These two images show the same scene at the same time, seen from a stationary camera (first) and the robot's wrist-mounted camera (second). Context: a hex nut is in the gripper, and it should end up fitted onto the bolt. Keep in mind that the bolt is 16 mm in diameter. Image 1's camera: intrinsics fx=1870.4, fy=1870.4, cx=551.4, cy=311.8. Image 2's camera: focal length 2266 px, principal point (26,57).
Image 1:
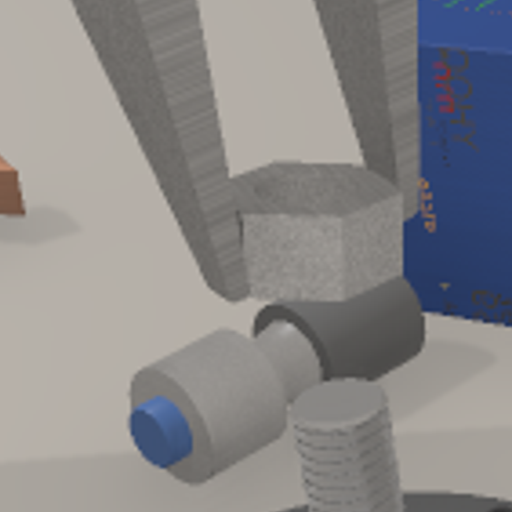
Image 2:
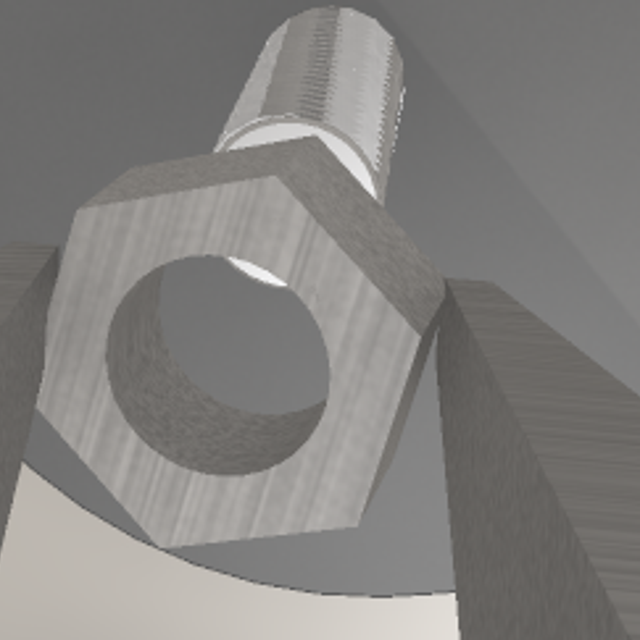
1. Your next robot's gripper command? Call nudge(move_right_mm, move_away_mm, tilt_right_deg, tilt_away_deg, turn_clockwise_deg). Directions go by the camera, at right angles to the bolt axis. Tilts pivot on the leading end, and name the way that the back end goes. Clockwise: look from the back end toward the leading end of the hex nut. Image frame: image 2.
nudge(-0.3, -2.4, 8, -1, 0)
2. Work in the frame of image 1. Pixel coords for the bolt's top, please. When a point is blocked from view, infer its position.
(338,400)
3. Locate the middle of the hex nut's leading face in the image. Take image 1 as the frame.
(309,270)
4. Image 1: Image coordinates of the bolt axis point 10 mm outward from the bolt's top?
(328,345)
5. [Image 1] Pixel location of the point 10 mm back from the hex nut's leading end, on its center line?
(307,210)
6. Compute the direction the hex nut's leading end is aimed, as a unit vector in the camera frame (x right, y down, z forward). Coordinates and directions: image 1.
[-0.02, 0.93, 0.38]
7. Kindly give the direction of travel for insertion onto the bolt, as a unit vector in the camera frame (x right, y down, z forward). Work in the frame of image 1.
[0.09, 0.89, 0.45]
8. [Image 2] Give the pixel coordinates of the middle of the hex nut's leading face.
(261,312)
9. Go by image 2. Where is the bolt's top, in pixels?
(290,205)
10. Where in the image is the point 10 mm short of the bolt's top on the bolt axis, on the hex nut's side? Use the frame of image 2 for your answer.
(280,237)
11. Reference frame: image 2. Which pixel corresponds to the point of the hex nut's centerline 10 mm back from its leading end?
(228,351)
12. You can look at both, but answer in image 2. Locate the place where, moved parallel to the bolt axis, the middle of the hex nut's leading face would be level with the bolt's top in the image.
(286,231)
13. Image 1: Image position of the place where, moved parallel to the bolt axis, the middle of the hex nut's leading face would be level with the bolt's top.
(330,395)
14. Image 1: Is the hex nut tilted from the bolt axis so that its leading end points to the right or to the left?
Left
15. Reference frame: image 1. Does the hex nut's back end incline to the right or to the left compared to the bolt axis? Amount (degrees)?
7.3° right
